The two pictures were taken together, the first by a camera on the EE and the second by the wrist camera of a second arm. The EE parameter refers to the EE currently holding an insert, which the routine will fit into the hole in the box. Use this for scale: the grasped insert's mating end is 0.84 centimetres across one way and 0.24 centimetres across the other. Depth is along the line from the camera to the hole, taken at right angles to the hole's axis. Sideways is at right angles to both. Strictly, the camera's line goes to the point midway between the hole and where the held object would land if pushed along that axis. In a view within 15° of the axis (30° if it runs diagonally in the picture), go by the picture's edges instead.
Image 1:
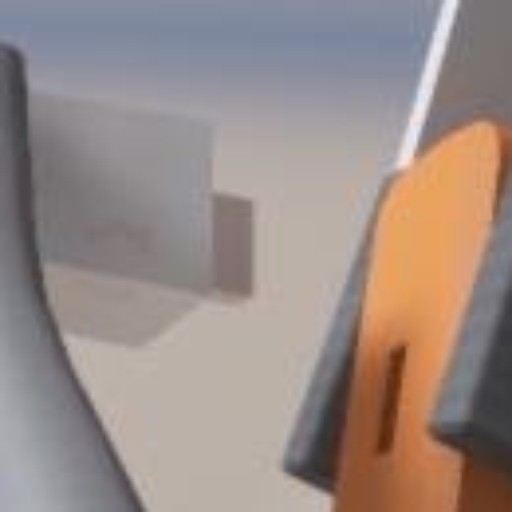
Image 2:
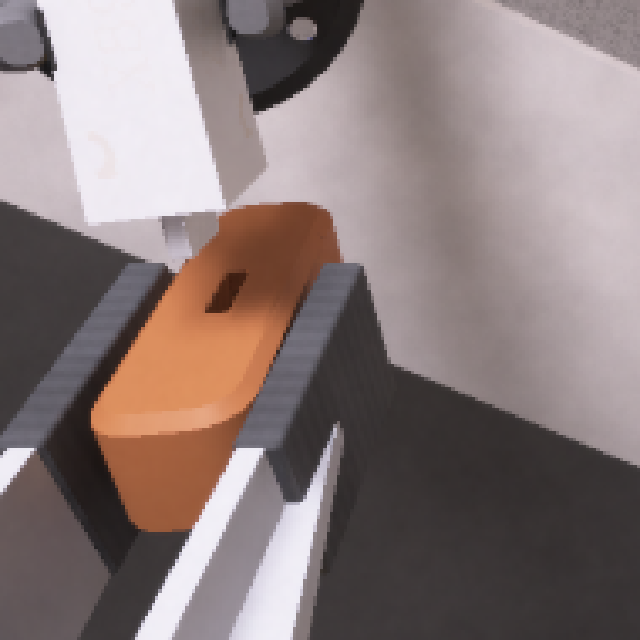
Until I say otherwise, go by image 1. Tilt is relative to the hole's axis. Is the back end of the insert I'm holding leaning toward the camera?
Yes.

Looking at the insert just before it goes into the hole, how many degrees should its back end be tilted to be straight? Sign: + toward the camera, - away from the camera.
-7°

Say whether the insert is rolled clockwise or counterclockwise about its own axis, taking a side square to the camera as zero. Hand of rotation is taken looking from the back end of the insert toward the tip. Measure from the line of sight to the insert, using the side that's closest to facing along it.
Counterclockwise

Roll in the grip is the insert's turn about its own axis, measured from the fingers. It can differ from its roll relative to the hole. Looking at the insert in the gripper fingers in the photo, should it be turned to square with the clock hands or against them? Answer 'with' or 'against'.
against

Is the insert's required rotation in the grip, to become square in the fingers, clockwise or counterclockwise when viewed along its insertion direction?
Counterclockwise

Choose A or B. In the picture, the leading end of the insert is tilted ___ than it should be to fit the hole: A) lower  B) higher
B

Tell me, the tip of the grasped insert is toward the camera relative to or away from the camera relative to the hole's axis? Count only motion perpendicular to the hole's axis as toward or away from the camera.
Away

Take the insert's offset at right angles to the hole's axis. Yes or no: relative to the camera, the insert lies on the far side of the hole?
Yes

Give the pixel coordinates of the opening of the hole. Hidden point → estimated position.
(389, 399)

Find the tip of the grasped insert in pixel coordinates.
(247, 253)

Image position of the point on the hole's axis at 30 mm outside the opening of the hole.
(25, 267)

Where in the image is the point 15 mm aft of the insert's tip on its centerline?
(70, 218)

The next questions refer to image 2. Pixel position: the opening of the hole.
(226, 290)

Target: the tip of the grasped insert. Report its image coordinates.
(196, 245)

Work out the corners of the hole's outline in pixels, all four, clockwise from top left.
(226, 271), (248, 270), (227, 311), (203, 313)

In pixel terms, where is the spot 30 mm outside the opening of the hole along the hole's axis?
(161, 74)

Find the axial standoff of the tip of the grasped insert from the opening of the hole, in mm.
12 mm

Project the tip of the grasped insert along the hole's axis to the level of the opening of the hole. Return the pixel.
(223, 332)

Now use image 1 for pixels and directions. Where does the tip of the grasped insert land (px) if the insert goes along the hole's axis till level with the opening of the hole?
(389, 305)
